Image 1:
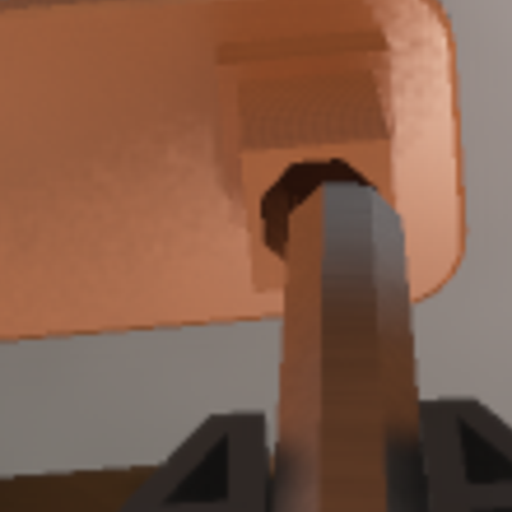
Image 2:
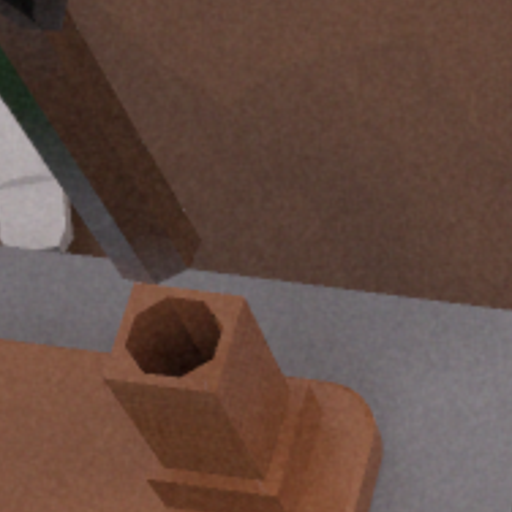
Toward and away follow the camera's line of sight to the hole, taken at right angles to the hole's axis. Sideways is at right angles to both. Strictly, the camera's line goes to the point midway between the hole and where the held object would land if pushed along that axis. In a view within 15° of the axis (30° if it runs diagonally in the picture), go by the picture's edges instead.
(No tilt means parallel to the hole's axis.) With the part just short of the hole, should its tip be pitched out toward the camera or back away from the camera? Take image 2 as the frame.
Back away from the camera
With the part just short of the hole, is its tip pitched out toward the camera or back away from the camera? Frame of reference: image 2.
Out toward the camera
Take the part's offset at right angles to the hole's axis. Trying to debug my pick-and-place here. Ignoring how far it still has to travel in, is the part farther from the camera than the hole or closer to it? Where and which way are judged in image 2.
Farther
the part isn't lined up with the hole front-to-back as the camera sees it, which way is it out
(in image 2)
back, away from the camera
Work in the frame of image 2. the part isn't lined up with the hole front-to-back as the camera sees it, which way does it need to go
forward, toward the camera
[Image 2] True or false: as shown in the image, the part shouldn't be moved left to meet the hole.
False
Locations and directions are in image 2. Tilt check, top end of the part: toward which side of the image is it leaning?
Left
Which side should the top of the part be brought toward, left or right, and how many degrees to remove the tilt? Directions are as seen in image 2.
Right, 2°
